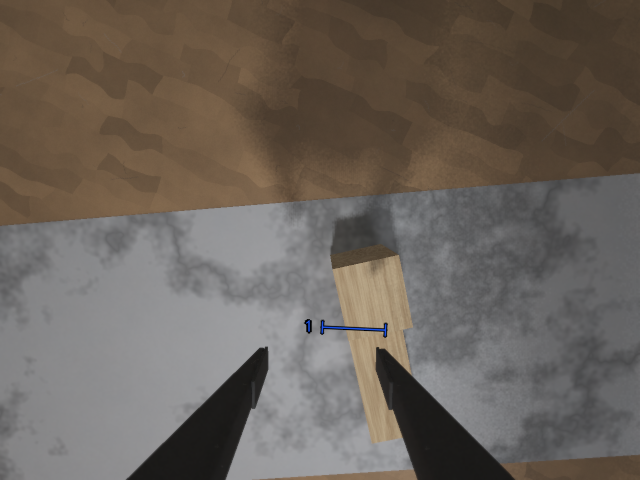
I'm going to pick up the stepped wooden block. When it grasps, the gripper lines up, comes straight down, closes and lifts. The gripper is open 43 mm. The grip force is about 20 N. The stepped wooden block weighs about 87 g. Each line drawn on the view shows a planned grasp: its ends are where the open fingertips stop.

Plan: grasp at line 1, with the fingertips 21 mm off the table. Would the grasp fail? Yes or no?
Yes
